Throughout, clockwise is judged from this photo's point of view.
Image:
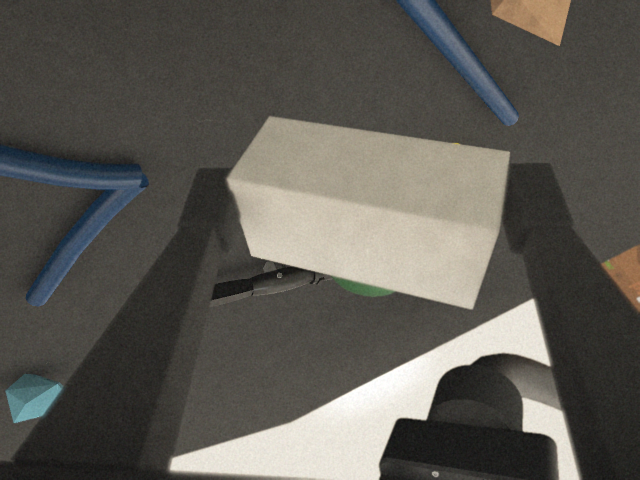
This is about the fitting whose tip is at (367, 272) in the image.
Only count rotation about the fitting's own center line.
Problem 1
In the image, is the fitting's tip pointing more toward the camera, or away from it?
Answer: away
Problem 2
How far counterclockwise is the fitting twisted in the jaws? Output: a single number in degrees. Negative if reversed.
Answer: -16
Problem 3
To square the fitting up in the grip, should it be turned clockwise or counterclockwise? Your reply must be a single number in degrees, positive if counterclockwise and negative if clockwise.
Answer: +16
